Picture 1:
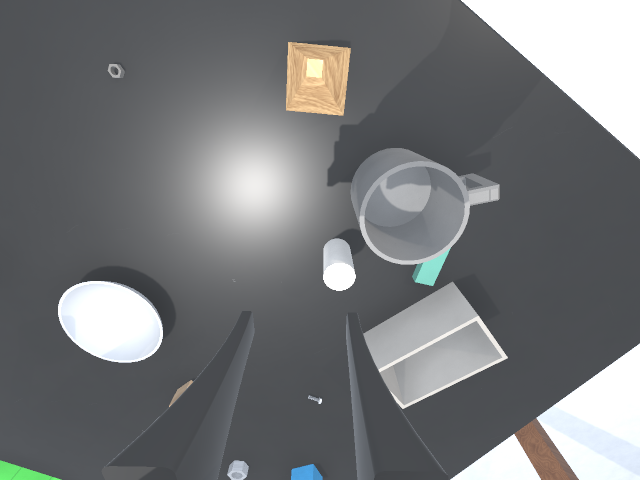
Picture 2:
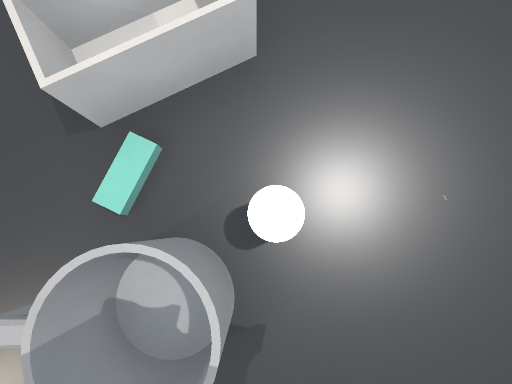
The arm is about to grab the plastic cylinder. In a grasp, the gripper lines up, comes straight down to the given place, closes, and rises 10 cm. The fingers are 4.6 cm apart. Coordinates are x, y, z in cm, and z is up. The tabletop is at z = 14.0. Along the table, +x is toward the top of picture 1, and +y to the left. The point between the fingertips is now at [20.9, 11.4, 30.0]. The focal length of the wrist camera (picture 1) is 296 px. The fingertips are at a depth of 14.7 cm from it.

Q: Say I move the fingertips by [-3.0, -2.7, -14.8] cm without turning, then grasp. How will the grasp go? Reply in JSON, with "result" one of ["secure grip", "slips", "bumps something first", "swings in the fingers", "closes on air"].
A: {"result": "secure grip"}

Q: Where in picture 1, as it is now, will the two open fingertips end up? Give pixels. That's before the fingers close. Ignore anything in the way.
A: [314, 248] and [361, 249]

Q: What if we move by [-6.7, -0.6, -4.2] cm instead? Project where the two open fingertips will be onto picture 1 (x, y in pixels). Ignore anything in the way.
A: [283, 358] and [347, 359]

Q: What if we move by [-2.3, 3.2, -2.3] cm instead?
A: [211, 327] and [288, 328]

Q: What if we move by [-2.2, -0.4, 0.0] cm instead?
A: [264, 355] and [352, 356]

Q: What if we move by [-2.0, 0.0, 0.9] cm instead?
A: [253, 365] and [346, 367]
